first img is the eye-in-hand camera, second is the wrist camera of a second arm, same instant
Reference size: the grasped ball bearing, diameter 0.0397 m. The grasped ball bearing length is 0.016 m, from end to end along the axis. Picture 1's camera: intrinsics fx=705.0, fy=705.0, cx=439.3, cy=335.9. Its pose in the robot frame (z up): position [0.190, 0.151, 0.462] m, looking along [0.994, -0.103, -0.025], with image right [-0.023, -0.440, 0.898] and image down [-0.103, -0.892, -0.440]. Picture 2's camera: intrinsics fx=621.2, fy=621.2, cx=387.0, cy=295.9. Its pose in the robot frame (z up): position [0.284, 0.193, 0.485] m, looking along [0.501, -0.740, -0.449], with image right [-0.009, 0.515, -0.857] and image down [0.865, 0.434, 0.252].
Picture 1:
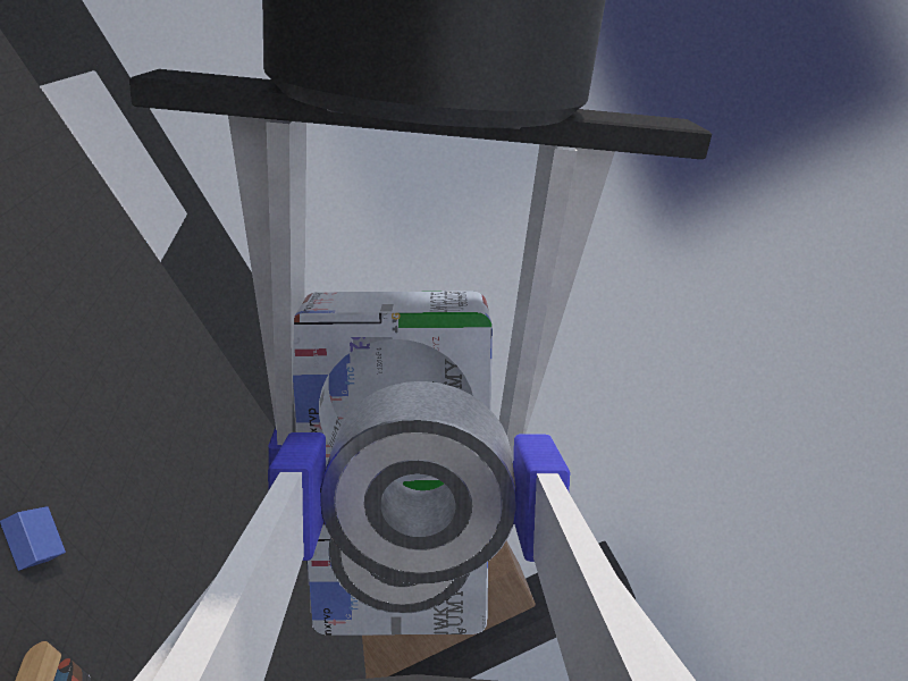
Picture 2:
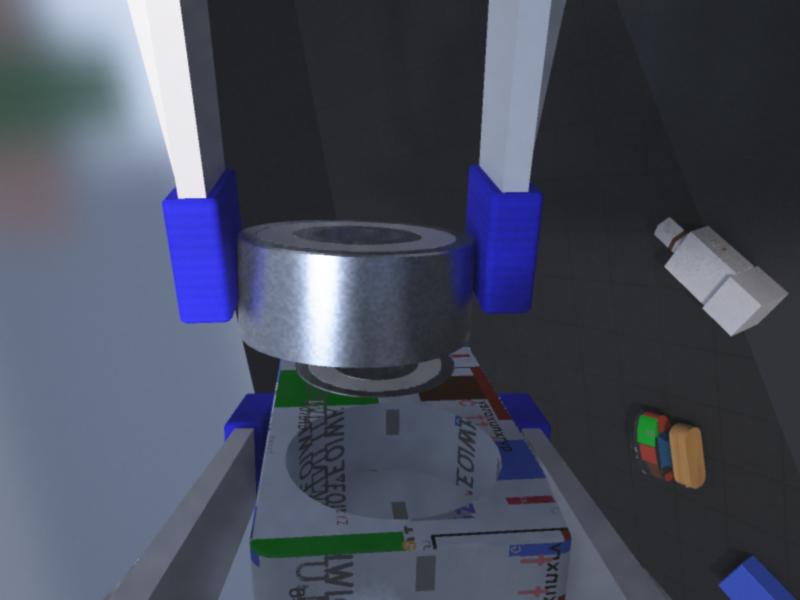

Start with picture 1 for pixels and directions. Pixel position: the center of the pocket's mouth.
(397, 413)
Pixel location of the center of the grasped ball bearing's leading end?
(422, 462)
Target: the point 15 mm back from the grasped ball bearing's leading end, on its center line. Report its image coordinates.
(418, 501)
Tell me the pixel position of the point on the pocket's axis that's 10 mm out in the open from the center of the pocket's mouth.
(394, 430)
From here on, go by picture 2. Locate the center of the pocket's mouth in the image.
(393, 451)
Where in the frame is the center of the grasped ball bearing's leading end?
(355, 327)
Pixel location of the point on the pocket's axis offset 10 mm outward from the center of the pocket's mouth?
(394, 403)
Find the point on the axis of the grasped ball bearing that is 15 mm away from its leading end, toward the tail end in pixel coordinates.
(357, 242)
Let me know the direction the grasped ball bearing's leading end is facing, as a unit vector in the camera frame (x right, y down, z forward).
[-0.03, 0.97, 0.24]
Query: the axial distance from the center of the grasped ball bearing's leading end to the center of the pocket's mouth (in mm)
24.6 mm
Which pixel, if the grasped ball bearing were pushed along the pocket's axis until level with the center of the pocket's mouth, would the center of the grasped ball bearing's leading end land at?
(355, 452)
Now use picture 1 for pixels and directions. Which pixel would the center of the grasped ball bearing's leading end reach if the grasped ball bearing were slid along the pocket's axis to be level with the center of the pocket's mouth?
(424, 414)
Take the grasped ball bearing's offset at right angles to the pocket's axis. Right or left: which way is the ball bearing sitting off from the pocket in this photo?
right
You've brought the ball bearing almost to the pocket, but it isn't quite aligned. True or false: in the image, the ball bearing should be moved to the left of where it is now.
True
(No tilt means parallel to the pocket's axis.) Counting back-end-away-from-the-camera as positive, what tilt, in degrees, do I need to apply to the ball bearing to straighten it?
-3 degrees
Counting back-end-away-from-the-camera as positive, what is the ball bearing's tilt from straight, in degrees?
3 degrees
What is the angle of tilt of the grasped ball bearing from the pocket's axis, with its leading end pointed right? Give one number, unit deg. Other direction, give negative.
1
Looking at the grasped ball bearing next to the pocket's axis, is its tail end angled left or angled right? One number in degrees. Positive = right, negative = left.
-1
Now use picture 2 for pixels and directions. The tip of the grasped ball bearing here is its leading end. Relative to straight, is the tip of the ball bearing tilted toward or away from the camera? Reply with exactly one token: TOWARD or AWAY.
TOWARD
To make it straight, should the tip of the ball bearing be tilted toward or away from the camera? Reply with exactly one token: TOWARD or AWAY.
AWAY
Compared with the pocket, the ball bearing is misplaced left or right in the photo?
Left
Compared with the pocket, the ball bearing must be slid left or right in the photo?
Right
